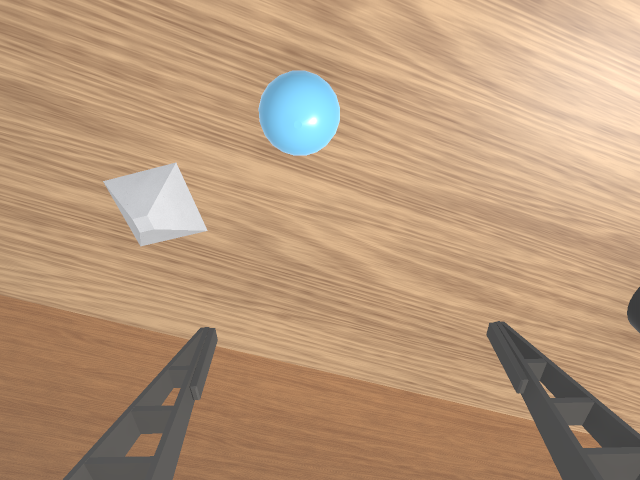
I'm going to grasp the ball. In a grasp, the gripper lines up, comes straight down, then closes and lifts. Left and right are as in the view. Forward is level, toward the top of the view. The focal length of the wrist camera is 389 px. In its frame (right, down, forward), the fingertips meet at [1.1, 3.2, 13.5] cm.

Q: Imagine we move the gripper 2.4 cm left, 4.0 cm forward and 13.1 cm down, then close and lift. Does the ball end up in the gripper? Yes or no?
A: No

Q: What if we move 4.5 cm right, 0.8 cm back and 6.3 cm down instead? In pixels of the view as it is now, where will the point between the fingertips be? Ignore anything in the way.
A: [431, 251]

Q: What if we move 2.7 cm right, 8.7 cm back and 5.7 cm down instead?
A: [383, 370]
